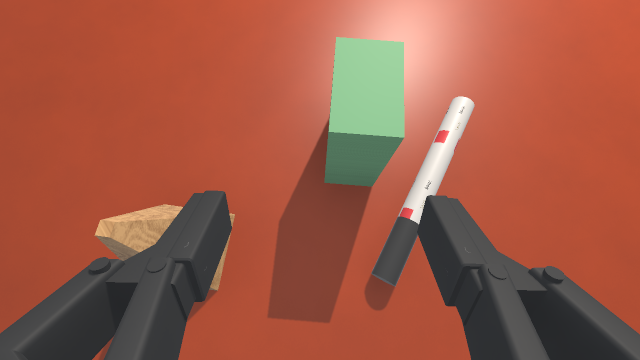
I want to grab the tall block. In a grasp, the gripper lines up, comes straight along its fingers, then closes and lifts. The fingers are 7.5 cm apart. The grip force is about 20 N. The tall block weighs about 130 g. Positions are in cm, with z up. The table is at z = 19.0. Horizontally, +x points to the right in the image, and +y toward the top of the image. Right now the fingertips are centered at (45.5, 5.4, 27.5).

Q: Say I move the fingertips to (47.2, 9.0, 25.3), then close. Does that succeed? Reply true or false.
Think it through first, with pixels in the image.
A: Open fingertips: (282, 147) and (433, 150)
Their height above the table: 6.3 cm
Way in: clear.
The fingers overlap it by 0.8 cm from their tips.
Width at the pads: 3.3 cm
Once gripped, the pads press on it head-on.
Weight: about 130 g
Center of mass: (357, 124)
The pads can hold that.
Answer: true
